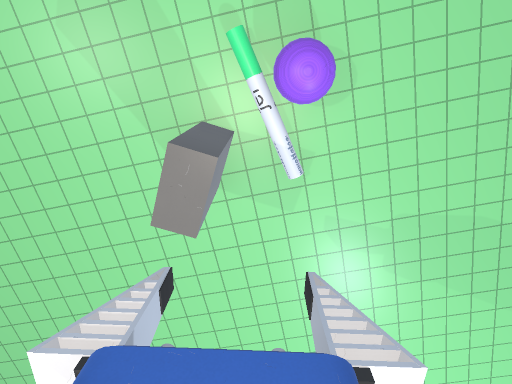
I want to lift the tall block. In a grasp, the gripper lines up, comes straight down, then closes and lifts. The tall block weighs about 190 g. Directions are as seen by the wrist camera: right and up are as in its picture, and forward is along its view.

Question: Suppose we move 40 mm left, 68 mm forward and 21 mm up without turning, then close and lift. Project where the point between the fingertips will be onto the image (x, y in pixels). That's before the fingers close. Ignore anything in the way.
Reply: (190, 225)

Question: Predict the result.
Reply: A finger catches its edge, and pushes it aside.
